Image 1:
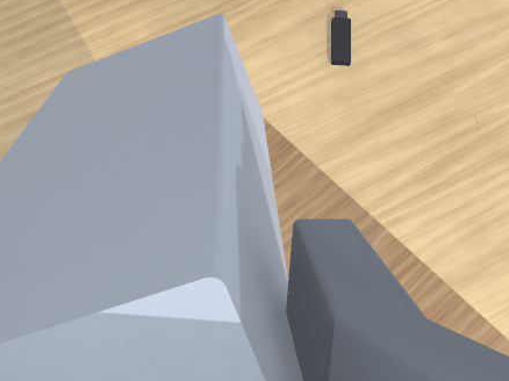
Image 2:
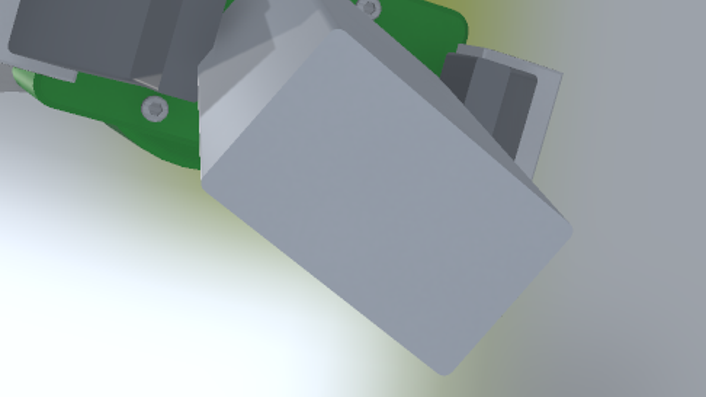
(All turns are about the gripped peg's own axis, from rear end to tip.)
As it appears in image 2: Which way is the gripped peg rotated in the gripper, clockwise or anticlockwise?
clockwise
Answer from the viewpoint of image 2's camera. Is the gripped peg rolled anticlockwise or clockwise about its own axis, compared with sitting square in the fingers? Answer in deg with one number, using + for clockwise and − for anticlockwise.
23
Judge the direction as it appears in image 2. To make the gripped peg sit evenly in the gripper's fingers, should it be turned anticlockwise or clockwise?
anticlockwise
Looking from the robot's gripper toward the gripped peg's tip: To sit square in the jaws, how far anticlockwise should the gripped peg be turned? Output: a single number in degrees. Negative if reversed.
-23
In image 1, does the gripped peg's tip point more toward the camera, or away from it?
away
